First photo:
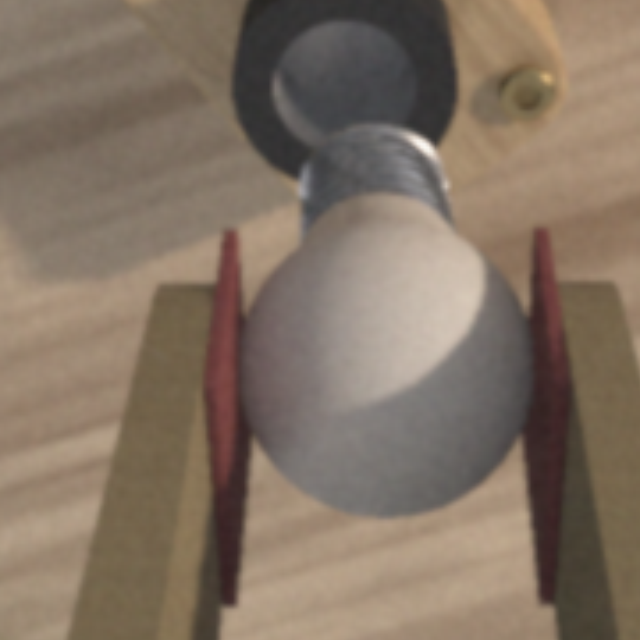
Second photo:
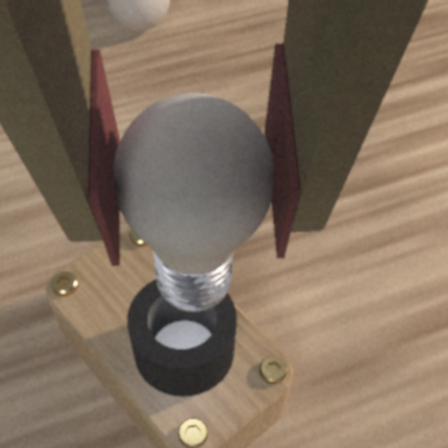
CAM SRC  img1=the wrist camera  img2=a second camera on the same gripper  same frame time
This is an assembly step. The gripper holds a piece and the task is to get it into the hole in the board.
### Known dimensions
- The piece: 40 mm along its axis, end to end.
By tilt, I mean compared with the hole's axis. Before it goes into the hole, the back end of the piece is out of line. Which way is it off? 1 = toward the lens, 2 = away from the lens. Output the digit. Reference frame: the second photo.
1
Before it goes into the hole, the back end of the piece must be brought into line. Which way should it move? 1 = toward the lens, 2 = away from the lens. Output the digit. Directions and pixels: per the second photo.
2
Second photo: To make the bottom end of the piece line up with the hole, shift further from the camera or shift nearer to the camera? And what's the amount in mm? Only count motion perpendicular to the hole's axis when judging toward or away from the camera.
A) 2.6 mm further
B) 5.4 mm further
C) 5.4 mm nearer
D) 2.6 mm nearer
A
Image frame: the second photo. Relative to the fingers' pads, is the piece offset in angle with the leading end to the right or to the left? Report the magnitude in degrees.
2 degrees left
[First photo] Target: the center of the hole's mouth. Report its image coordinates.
(345,88)
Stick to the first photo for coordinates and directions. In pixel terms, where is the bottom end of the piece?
(373,186)
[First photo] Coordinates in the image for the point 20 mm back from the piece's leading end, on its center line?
(382,304)
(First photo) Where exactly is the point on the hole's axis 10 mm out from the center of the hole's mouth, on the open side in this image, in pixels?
(345,126)
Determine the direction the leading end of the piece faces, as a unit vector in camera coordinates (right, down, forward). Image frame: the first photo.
[-0.03, -0.48, 0.88]
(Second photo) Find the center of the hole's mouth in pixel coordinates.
(182,318)
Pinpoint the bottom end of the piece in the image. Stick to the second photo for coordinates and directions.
(193,280)
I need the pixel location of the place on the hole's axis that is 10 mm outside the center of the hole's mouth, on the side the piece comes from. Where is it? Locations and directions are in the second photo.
(180,293)
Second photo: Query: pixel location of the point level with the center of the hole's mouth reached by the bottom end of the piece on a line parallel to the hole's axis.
(194,328)
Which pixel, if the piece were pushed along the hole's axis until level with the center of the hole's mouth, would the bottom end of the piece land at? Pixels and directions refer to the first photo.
(371,111)
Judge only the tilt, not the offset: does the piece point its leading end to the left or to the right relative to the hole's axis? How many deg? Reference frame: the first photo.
1 degree left
